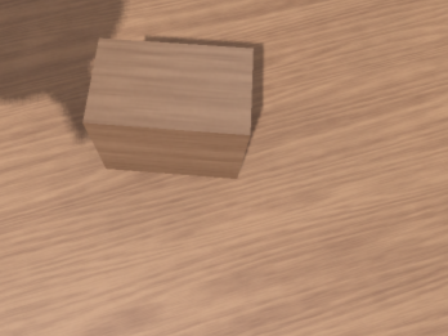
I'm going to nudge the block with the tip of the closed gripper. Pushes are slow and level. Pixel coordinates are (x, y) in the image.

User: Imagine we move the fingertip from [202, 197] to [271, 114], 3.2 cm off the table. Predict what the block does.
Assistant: It slides, and turns counterclockwise by about 30° (seen from above).
